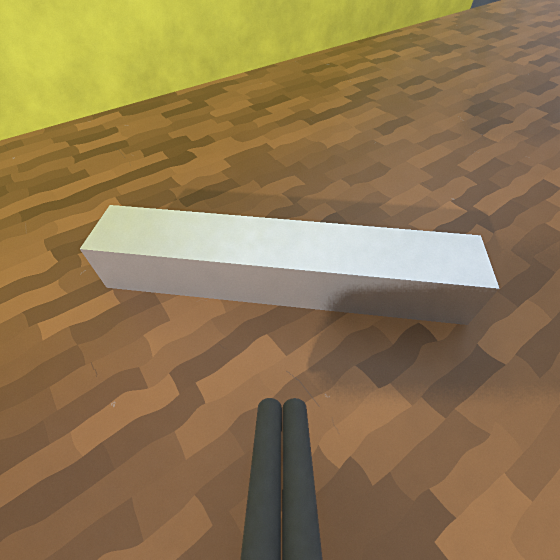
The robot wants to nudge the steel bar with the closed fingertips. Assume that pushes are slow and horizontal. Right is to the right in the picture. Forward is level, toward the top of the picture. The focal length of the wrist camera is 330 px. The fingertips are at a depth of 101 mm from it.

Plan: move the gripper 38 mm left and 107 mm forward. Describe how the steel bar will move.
It slides, and turns clockwise by about 30° (seen from above).

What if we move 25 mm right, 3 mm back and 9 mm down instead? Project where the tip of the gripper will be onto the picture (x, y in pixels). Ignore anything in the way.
(358, 429)

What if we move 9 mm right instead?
(311, 409)
